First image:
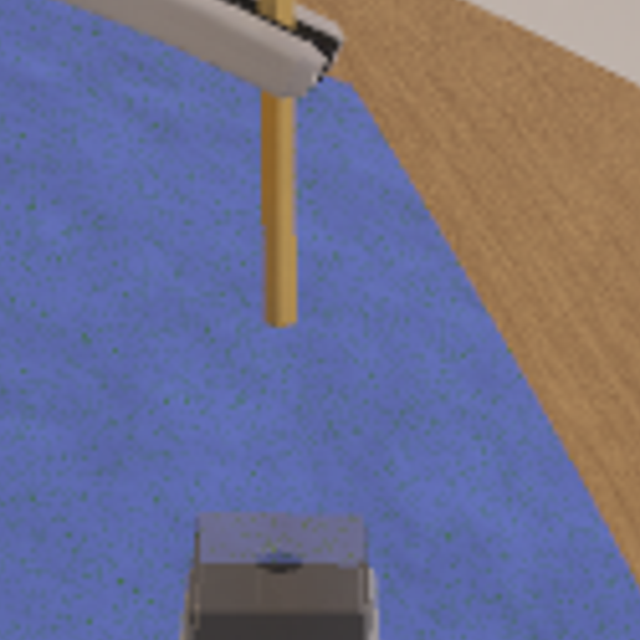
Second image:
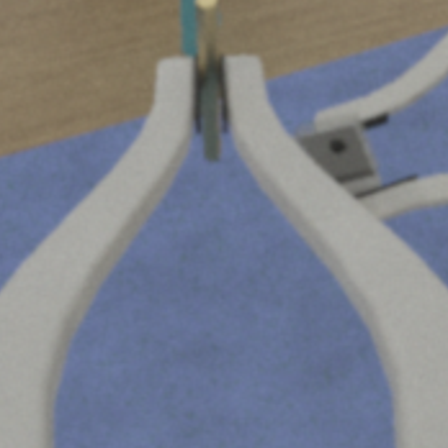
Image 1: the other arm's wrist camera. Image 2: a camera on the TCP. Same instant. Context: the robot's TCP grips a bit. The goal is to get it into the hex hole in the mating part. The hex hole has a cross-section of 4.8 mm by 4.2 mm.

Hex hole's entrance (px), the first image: (279, 559)
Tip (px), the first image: (279, 321)
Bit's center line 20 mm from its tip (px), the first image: (278, 161)
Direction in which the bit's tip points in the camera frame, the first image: [0.01, 0.80, 0.60]
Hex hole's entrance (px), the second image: (338, 145)
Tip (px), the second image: (212, 155)
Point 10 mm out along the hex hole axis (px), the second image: (343, 127)
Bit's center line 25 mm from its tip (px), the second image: (210, 102)
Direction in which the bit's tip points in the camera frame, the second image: [0.00, 0.60, 0.80]
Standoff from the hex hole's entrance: 12 mm
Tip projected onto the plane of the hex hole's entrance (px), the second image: (213, 176)
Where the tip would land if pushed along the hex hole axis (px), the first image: (280, 407)
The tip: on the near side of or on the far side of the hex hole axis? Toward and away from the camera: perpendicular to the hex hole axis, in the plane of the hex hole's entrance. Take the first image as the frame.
Far side
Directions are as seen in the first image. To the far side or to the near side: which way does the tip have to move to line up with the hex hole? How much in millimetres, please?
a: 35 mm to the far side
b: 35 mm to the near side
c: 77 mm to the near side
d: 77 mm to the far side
b
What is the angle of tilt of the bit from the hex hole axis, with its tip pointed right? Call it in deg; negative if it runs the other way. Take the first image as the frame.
0.3
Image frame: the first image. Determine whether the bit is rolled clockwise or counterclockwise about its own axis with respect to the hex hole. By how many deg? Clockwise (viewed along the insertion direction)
Hard to tell from this view: somewhere between 16.0 deg clockwise and 23.0 deg counterclockwise. A closer look or another angle would help.
